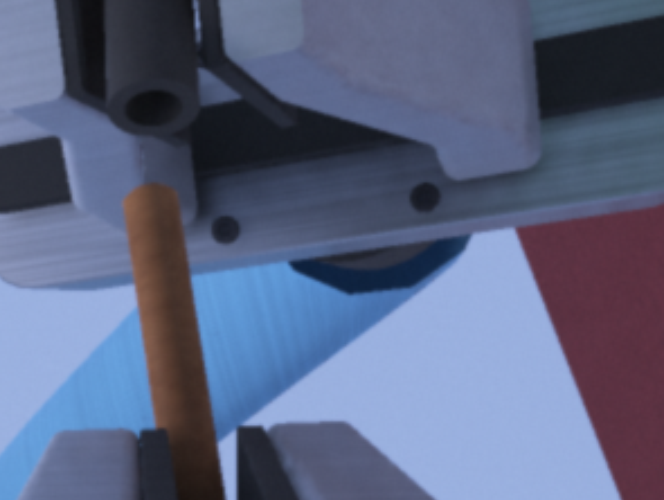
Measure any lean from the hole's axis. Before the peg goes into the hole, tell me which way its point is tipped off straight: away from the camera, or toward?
Toward
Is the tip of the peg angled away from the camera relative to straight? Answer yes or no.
no
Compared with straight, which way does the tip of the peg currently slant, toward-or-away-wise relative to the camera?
Toward the camera
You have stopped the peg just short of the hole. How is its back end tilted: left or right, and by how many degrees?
Right, 6°
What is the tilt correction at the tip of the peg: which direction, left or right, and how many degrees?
Right, 6°
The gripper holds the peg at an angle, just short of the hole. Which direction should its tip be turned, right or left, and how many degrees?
Right, 6 degrees
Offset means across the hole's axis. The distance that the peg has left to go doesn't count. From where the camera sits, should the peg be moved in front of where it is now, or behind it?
behind
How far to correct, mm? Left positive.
-0.6 mm
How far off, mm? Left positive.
0.6 mm
